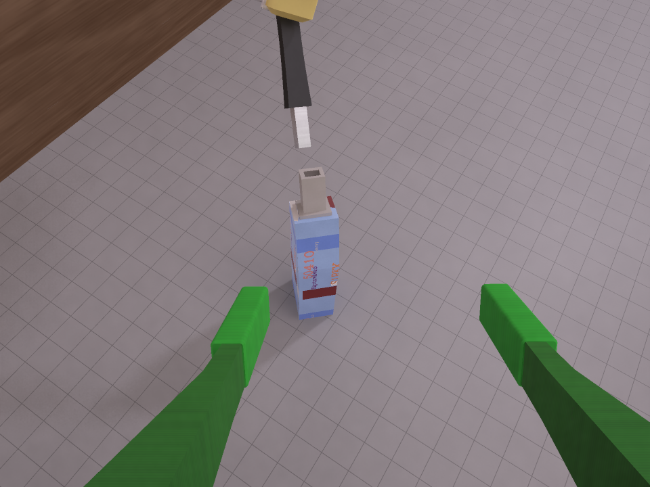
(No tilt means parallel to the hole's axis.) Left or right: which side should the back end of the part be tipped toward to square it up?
Right
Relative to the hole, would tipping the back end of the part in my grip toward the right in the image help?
Yes
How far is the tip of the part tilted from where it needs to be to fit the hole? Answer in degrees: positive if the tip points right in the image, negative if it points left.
+3.6°
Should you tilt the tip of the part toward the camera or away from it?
away
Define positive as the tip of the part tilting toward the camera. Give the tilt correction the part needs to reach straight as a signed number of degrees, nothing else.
-26.0
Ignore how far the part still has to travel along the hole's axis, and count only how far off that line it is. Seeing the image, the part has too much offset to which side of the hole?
The left
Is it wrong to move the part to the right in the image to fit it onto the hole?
No
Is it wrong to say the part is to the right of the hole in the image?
Yes
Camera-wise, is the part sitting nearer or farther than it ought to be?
farther
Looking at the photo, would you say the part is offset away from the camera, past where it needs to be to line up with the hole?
Yes
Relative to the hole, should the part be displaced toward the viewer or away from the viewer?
Toward the viewer
